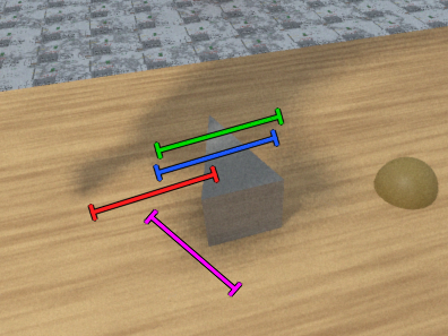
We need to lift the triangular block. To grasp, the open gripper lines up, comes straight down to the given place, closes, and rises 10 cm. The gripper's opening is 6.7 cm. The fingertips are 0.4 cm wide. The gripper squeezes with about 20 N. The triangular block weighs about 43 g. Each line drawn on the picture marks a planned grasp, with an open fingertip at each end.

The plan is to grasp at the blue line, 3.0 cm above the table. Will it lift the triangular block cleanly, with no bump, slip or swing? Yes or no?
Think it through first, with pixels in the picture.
Open fingertips: [157, 172] and [274, 137]
Way in: clear.
The fingers overlap it by 0.5 cm from their tips.
Width at the pads: 2.0 cm
Once gripped, the pads press on it about 15° from head-on.
Weight: about 43 g
Center of mass: [232, 186], 1.3 cm horizontally from the middle of where it's gripped
The pads can hold that.
Answer: Yes
